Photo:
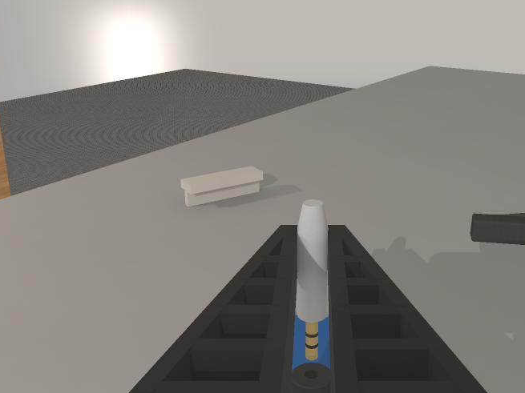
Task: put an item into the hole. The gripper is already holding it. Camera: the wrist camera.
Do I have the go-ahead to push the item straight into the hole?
Yes. It's lined up and straight, so slide it straight in.
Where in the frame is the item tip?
[311, 358]
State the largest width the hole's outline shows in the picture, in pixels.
15 px
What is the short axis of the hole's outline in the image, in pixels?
9 px
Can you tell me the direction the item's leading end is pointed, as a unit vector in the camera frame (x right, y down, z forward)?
[-0.01, 0.95, 0.30]
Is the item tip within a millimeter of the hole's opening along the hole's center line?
No
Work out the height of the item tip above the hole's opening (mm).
5.5 mm
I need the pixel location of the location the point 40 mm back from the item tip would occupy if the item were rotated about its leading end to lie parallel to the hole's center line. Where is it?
[311, 227]
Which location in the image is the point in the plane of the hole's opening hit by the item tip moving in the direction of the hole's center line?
[311, 374]
